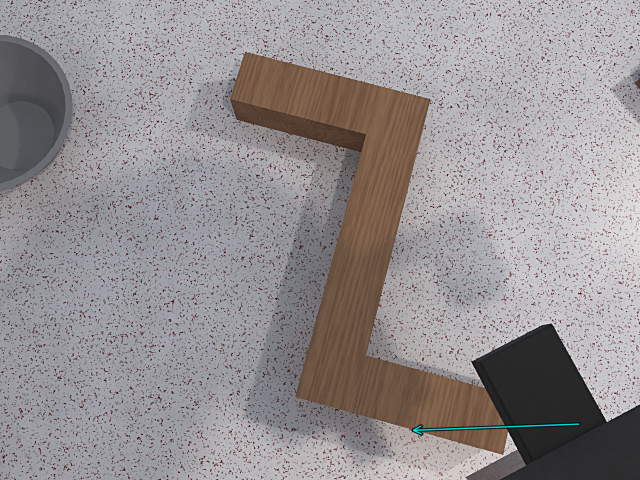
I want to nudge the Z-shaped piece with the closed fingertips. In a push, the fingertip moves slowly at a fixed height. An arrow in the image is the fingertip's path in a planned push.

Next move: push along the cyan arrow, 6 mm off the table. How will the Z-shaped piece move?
It slides, and turns clockwise by about 20° (seen from above).
